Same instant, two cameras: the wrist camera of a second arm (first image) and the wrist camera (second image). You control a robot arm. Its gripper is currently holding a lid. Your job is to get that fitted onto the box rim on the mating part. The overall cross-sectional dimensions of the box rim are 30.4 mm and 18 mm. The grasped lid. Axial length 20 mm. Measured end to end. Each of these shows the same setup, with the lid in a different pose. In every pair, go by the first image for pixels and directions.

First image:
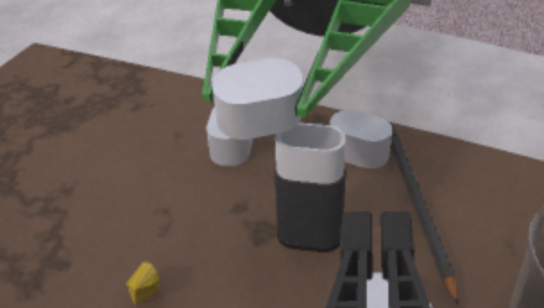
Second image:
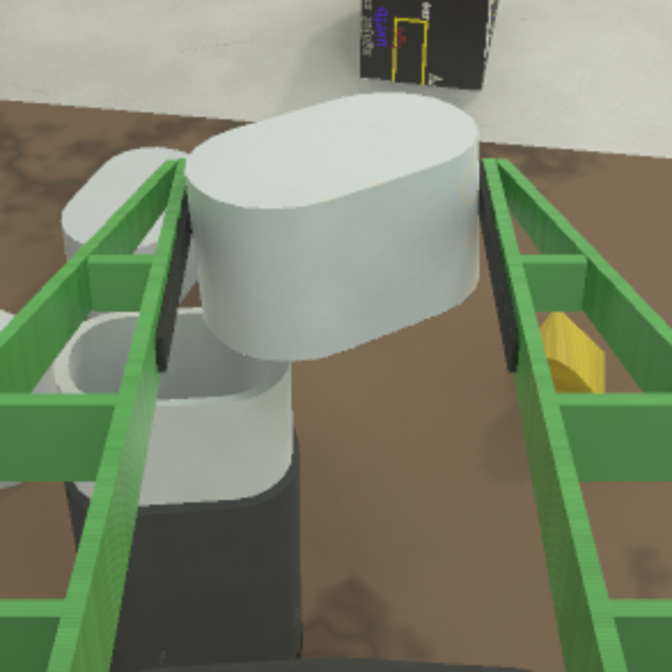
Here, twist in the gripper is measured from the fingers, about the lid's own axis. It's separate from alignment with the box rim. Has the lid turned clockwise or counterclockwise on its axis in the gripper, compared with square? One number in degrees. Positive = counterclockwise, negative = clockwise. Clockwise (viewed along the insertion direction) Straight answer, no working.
30.7

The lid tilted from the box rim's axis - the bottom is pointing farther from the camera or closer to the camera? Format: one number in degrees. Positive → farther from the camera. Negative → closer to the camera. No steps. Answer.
9.9

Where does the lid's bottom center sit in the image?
(258, 116)

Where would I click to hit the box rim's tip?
(310, 136)

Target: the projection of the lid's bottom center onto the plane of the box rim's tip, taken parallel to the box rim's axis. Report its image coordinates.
(259, 132)

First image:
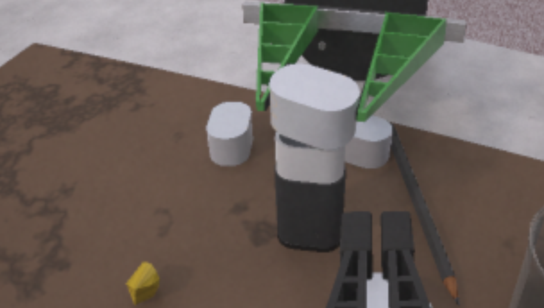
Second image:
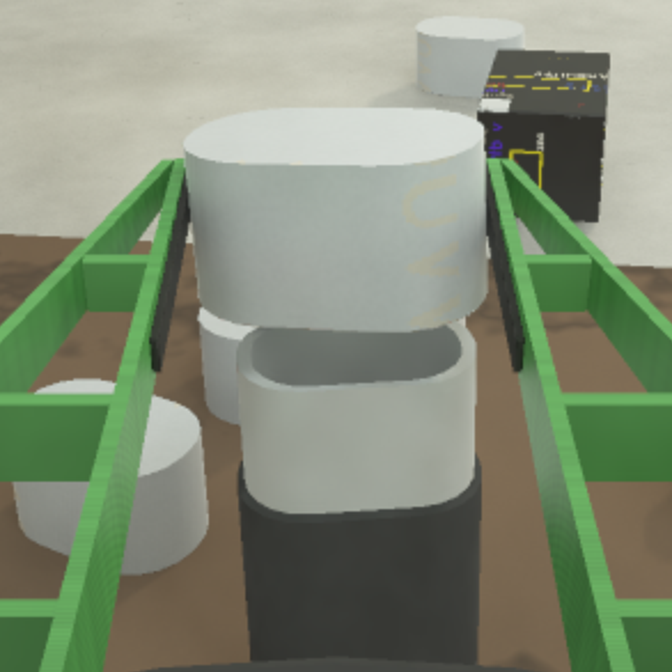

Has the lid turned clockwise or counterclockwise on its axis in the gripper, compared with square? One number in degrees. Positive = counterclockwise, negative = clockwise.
-13.6

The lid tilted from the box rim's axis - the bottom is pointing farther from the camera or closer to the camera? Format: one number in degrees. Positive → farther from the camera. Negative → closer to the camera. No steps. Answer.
5.7

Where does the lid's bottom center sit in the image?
(313, 124)

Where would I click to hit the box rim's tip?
(310, 136)

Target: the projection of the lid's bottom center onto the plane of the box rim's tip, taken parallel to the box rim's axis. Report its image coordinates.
(313, 139)

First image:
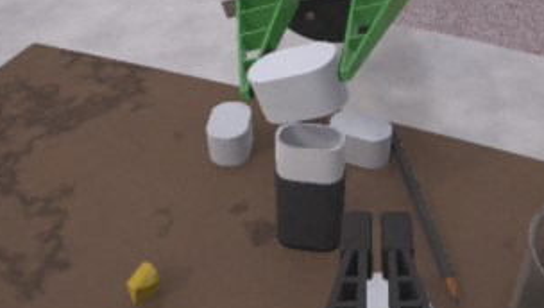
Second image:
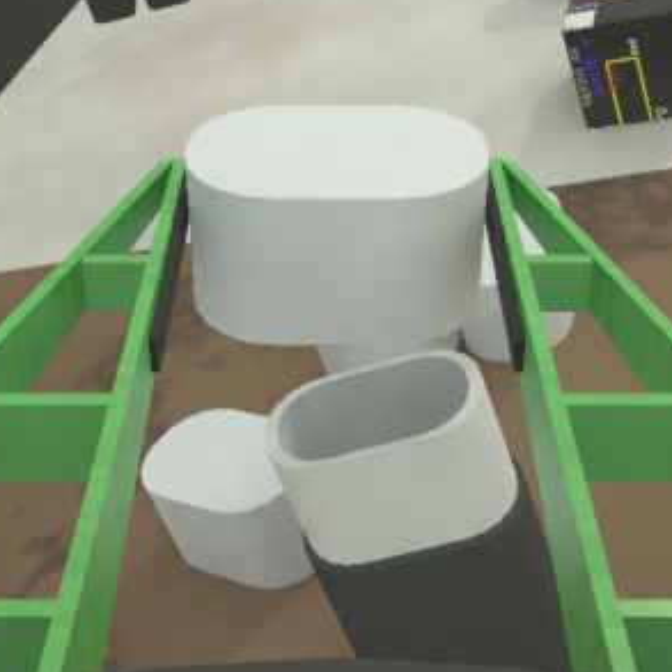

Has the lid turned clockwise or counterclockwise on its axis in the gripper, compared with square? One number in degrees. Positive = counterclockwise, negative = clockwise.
0.0

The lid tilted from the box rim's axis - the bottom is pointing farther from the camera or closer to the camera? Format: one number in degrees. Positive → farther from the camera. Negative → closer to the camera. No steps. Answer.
-2.4

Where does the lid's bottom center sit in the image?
(307, 103)

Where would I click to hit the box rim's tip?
(310, 136)

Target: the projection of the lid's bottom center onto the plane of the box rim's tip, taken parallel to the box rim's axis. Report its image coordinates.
(307, 138)

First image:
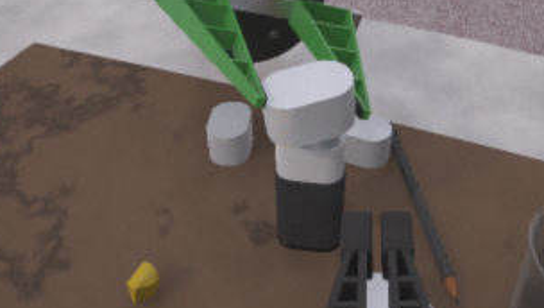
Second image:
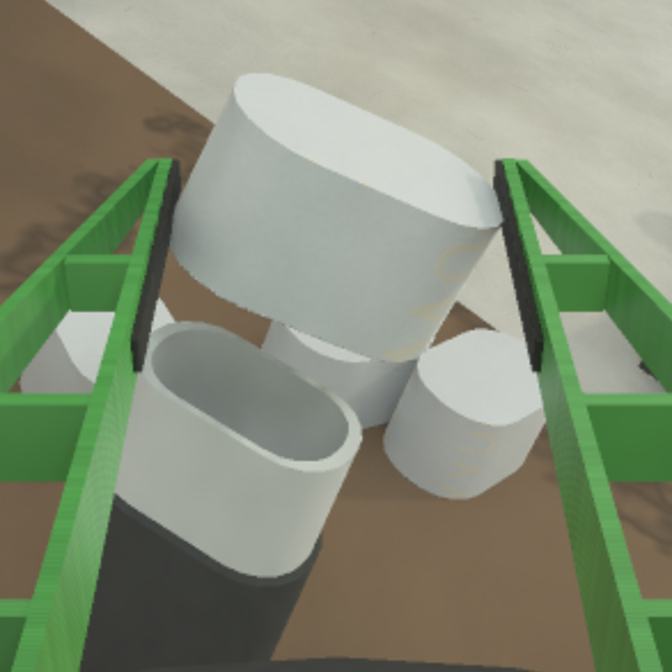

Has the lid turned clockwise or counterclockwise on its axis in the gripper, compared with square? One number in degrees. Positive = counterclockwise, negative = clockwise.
1.9

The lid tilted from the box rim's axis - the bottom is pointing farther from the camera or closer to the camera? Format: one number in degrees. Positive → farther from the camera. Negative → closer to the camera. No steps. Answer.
6.2

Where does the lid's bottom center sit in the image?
(311, 122)

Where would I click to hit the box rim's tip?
(310, 136)

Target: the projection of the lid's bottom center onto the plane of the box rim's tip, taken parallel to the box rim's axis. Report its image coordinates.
(311, 147)

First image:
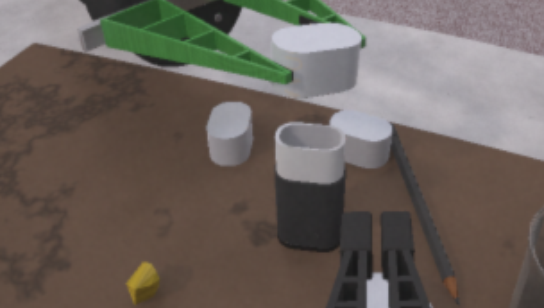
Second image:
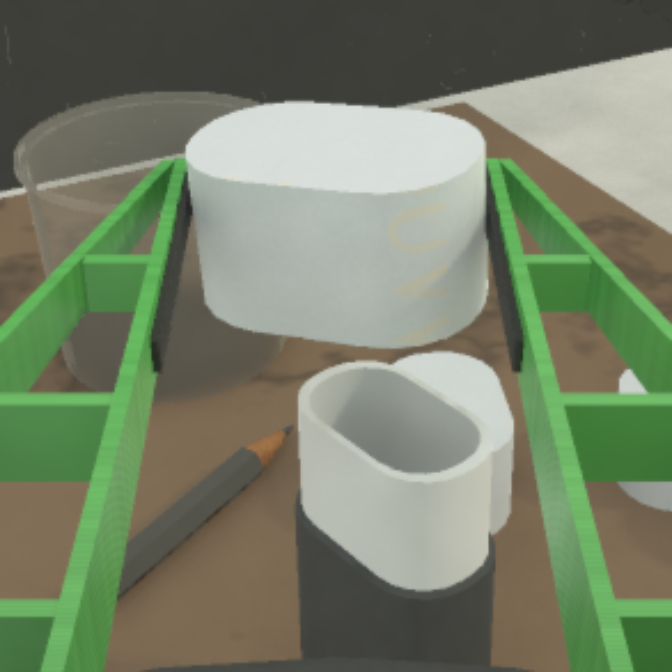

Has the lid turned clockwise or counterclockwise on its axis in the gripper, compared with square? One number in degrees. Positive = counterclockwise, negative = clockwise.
-20.4

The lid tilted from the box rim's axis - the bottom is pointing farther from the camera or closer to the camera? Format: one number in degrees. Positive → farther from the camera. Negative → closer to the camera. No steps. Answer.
-2.2

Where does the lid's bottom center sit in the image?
(314, 81)

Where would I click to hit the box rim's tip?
(310, 136)

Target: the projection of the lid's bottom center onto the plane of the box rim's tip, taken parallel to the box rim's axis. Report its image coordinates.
(313, 125)
